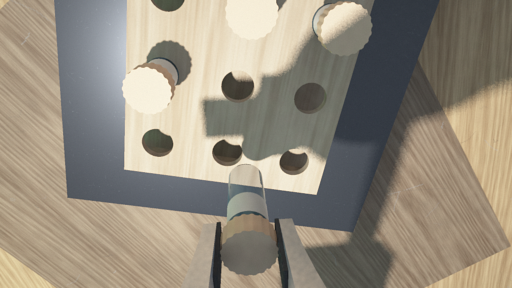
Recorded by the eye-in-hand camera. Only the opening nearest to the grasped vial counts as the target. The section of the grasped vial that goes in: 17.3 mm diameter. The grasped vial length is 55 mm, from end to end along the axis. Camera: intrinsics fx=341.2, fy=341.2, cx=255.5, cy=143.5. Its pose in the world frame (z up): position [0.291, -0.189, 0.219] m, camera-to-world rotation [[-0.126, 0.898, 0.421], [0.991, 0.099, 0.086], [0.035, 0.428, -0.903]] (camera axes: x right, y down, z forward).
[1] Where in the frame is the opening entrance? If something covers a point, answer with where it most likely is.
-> (227, 152)
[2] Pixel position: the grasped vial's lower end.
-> (245, 177)
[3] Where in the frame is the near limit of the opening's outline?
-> (227, 139)
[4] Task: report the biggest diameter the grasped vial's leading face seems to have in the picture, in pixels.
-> 30 px
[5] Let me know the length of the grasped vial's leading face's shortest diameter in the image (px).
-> 26 px
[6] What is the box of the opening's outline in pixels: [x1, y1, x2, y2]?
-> [212, 139, 242, 166]
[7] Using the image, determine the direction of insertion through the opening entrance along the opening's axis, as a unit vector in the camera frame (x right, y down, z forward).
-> [-0.04, -0.43, 0.90]
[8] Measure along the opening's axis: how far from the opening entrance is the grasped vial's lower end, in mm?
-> 27.9 mm
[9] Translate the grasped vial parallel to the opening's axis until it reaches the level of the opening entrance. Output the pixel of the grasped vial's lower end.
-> (245, 153)
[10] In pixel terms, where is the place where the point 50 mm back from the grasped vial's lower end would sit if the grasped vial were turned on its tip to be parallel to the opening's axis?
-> (246, 246)
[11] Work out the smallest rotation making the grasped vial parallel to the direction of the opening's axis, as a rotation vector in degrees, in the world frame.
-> [1, 1, 0]
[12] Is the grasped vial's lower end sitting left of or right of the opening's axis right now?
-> Right
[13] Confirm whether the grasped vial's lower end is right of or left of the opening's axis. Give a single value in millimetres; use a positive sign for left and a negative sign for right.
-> -10.3
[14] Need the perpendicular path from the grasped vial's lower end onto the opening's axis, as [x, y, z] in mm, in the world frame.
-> [1.1, -10.3, 0.0]
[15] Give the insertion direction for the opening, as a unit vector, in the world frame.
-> [0.00, 0.00, -1.00]
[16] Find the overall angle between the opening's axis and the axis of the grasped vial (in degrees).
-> 1.2 degrees
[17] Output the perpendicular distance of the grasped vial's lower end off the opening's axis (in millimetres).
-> 10.3 mm
